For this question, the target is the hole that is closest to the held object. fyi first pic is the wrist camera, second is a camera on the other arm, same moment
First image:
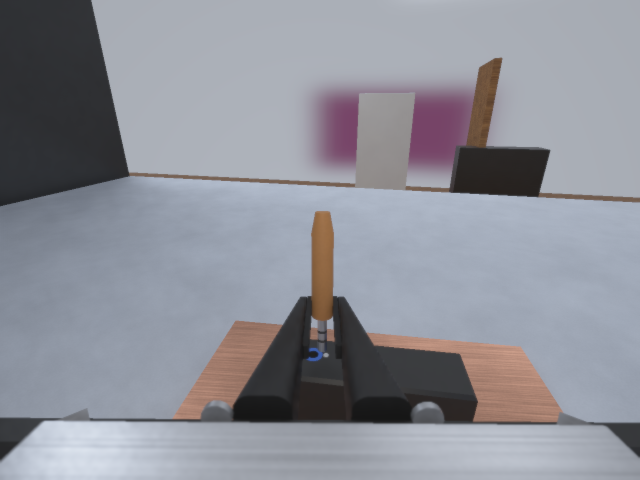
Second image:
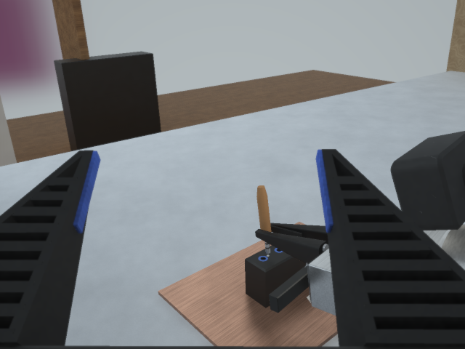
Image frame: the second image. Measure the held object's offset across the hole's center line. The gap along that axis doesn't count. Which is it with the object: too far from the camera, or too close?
Too far from the camera, 1.3 mm.
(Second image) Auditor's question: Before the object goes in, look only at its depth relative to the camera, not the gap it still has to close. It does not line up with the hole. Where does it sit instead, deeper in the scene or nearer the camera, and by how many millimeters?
Deeper in the scene, 1.3 mm
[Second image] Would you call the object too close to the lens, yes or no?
No
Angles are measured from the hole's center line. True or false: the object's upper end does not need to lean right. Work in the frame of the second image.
false
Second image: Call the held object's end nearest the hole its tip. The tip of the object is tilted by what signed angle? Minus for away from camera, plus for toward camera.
+4°
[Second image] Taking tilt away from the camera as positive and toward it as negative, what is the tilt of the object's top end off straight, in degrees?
+4°
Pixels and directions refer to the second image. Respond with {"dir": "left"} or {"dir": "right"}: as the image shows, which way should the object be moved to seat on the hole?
{"dir": "left"}
